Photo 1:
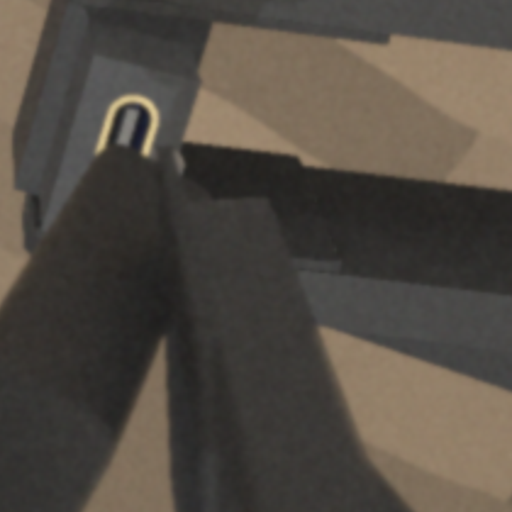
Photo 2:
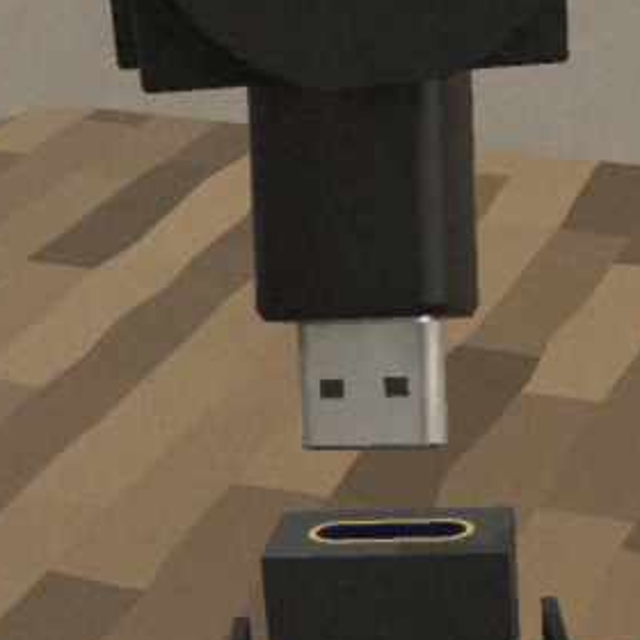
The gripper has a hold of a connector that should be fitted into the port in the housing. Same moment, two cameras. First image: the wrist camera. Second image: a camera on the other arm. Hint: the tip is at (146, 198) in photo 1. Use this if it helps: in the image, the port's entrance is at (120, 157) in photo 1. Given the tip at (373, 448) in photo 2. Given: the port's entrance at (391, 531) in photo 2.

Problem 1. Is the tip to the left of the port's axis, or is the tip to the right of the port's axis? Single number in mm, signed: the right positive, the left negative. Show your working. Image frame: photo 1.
Tip at (146, 198), port at (120, 157)
Gap along the axis ≈ 5.4 mm
Pushed straight in, it lands at (140, 168)
Its miss has a component of 17.3 px to the right
Scale that way ≈ 14.28 px/mm
Offset = 17.3 / 14.28 = 1.2 mm
=> +1.2
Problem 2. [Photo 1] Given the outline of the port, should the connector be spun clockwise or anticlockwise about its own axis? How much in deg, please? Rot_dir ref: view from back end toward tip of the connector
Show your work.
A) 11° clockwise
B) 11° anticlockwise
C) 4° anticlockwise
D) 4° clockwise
Across its tip, its midline runs from (129, 189) to (162, 207)
Matched to the port, that would run from (128, 192) to (163, 204)
So it's rolled about 11° clockwise
=> B
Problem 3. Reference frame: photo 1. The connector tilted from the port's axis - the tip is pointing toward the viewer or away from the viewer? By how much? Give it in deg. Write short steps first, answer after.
Tip at (146, 198)
30 mm back along its center line: (52, 378)
If it were straight, that would be at (187, 417)
The difference has a component of 53.9 px toward the viewer
At about 16.61 px/mm, that's 53.9 / 16.61 = 3.2 mm
Its back end leans asin(3.2 / 30) = 6° that way, so its tip points away from the viewer
=> 6° away
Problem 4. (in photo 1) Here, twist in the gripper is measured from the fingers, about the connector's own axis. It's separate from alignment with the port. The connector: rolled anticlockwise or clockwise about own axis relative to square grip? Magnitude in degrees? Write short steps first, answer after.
Across its tip, its midline runs from (129, 189) to (162, 207)
Square in the fingers, that would run from (127, 198) to (164, 198)
So it's rolled about 30° clockwise
=> 30° clockwise
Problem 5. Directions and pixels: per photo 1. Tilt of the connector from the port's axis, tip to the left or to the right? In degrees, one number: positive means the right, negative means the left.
+13
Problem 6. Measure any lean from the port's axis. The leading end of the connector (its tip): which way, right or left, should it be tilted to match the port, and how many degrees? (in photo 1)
Left, 13°
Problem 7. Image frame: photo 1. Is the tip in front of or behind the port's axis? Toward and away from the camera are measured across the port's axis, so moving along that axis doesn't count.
behind
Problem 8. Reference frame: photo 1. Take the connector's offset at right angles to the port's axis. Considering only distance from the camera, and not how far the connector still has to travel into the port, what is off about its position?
It is too far from the camera
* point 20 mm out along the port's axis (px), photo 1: (141, 279)
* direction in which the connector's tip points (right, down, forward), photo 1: [0.16, -0.27, 0.95]
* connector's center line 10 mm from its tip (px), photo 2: (367, 263)
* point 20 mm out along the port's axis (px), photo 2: (368, 174)
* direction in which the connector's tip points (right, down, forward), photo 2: [0.03, 1.00, 0.09]
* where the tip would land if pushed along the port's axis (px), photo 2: (379, 541)
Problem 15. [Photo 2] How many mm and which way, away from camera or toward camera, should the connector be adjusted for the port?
1.5 mm away from the camera.
